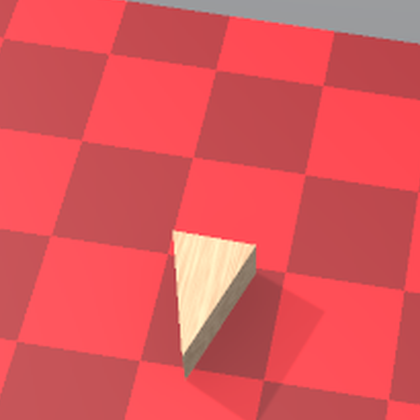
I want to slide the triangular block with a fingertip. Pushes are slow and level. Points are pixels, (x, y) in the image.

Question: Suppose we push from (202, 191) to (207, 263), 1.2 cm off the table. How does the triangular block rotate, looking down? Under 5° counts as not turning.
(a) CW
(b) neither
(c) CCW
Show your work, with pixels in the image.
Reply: In the image, it goes mostly down.
The center of mass is at (205, 289).
The push's line passes through the center of mass.
Pushing down, through the center of mass, slides it with almost no turn.
Answer: b
